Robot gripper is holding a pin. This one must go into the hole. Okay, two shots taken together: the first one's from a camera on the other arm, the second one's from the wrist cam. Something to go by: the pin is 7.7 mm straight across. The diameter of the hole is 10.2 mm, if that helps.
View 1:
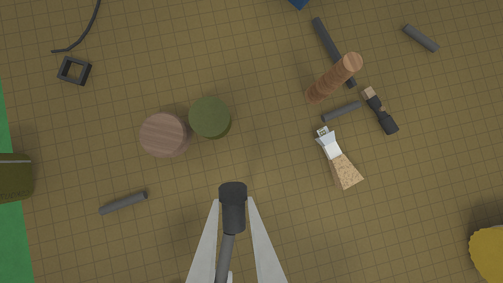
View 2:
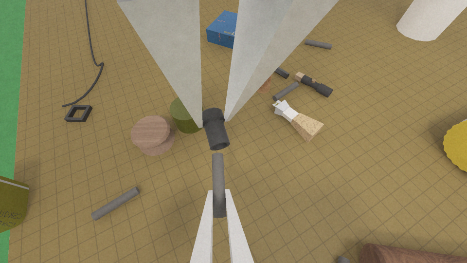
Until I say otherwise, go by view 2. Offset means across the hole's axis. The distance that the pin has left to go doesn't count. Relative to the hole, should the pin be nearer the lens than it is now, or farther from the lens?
Nearer

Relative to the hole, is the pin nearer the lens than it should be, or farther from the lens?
Farther

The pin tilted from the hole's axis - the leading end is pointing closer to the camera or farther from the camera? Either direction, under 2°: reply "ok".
Farther
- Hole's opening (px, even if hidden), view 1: (234, 227)
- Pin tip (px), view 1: (229, 232)
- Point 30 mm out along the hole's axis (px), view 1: (236, 274)
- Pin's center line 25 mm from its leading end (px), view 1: (221, 274)
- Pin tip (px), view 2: (217, 155)
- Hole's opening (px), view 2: (220, 146)
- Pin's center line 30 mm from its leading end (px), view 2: (219, 201)
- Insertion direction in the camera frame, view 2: [-0.30, -0.89, 0.35]
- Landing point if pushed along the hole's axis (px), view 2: (215, 148)
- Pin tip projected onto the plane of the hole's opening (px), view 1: (229, 225)

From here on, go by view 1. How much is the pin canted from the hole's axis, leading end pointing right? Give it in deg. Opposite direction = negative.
13

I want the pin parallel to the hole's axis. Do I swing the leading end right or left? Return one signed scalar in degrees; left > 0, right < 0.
13
